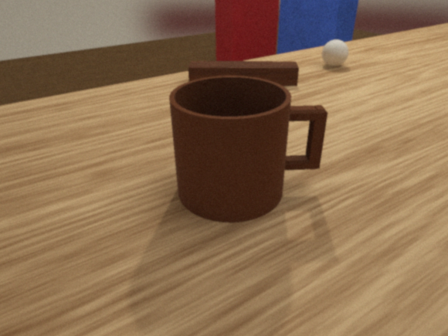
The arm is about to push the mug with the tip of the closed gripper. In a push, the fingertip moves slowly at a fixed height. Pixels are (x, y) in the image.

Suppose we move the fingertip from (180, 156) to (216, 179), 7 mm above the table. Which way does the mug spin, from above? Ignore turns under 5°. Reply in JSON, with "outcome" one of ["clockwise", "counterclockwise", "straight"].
{"outcome": "counterclockwise"}
